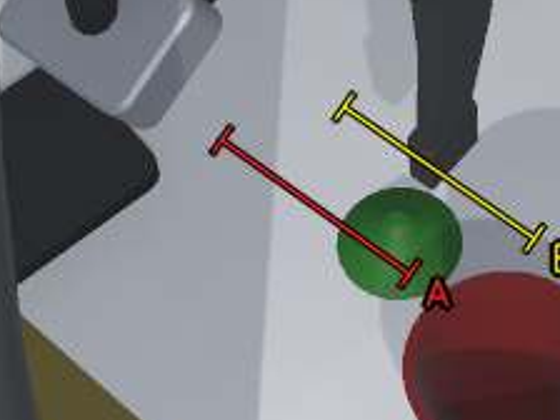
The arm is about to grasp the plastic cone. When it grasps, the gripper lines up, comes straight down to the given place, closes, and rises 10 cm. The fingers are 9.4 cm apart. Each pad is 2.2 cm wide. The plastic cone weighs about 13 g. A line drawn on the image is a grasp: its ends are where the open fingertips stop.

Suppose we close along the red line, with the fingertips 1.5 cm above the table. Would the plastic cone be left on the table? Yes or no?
Yes
